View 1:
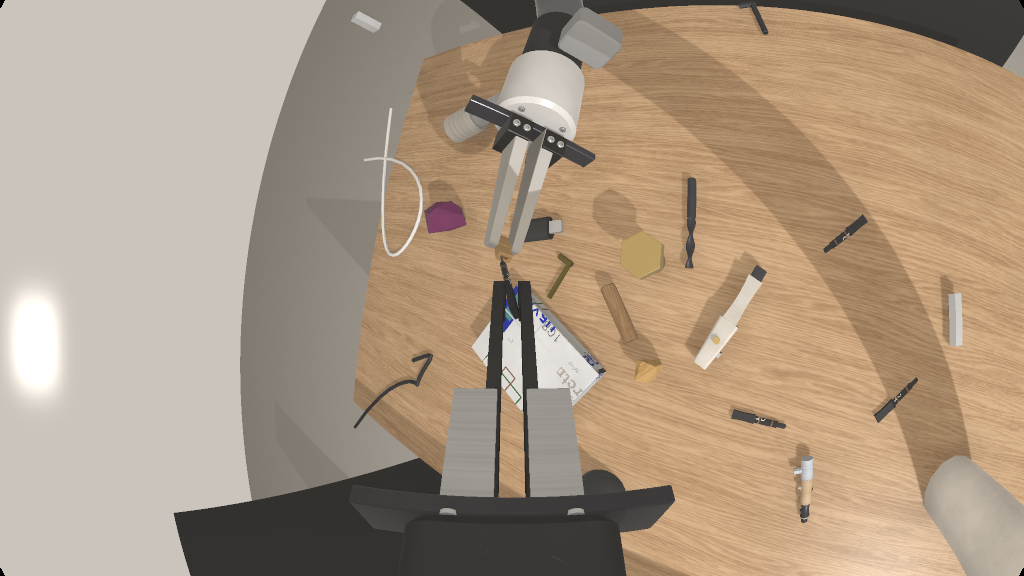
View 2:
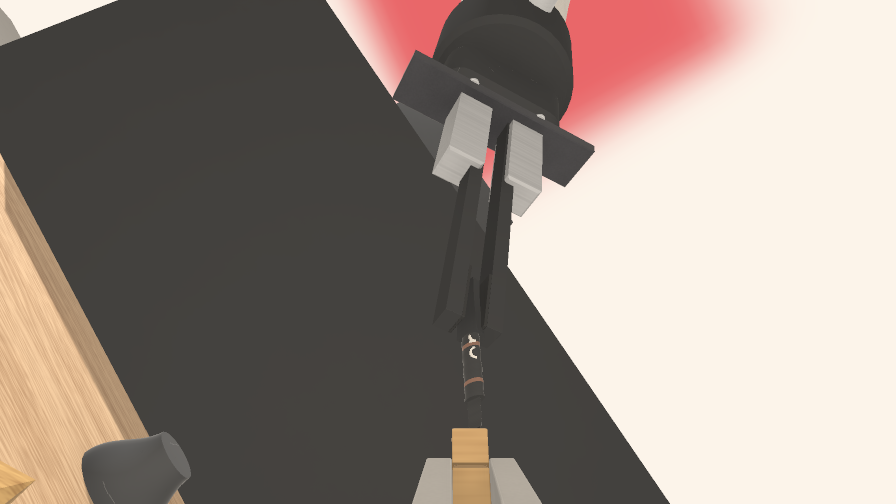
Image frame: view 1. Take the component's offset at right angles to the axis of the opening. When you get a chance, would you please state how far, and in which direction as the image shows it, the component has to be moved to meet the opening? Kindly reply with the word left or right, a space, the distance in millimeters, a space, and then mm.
right 2 mm

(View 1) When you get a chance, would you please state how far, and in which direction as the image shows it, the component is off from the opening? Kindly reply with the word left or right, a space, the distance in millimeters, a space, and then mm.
left 2 mm

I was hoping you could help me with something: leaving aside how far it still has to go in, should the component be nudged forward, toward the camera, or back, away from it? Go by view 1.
back

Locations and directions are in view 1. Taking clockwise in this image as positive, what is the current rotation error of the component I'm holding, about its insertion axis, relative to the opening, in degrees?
+41°

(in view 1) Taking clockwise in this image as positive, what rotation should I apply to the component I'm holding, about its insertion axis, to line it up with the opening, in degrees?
-41°

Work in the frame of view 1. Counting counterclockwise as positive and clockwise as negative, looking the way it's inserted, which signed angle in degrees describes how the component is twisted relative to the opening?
-41°

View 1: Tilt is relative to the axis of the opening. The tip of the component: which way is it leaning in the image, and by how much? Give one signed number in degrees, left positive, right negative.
2°

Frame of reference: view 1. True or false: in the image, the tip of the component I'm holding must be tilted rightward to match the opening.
True

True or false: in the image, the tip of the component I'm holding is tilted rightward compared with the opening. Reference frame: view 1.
False
